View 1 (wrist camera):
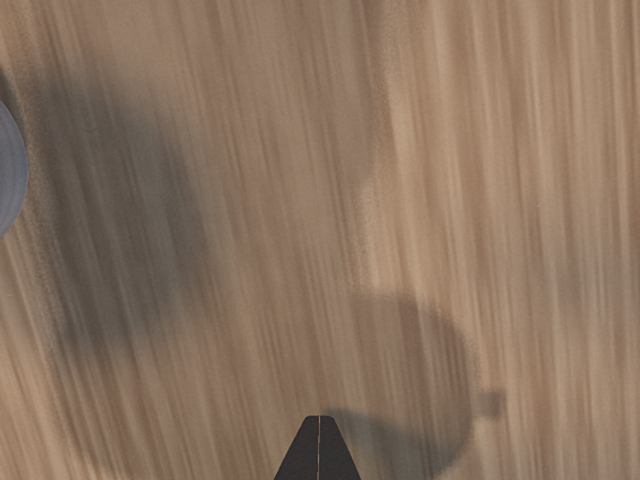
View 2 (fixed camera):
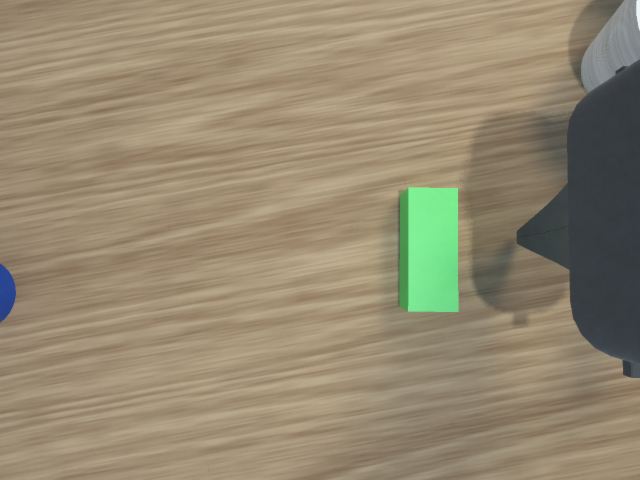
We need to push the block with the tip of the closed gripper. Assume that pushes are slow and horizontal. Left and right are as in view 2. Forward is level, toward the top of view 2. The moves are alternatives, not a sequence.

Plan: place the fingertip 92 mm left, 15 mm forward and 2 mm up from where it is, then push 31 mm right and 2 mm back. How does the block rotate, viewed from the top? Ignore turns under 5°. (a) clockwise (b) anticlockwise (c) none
a

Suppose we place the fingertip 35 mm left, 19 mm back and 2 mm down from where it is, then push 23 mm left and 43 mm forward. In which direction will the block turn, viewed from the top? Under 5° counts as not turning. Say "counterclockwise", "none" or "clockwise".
counterclockwise

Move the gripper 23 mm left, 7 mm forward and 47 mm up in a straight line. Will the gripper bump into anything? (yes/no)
no

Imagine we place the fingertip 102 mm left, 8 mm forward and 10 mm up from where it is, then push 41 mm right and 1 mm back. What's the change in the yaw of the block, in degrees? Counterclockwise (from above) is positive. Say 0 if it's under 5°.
-21

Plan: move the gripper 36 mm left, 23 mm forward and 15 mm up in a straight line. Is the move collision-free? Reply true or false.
true

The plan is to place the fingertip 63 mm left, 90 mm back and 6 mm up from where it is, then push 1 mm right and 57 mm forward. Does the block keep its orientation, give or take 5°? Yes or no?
Yes
